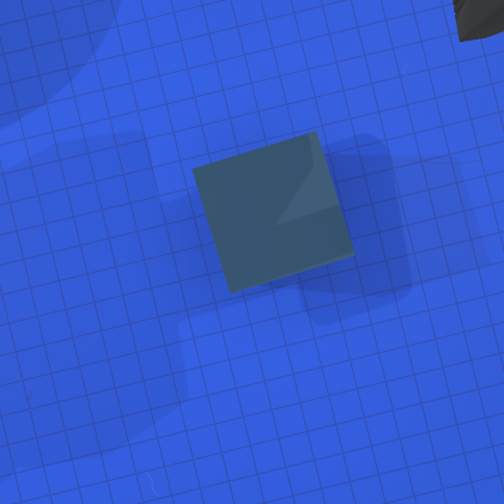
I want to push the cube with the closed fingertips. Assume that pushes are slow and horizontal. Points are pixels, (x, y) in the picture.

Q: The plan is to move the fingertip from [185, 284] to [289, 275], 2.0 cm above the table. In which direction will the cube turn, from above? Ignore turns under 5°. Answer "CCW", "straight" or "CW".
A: CCW
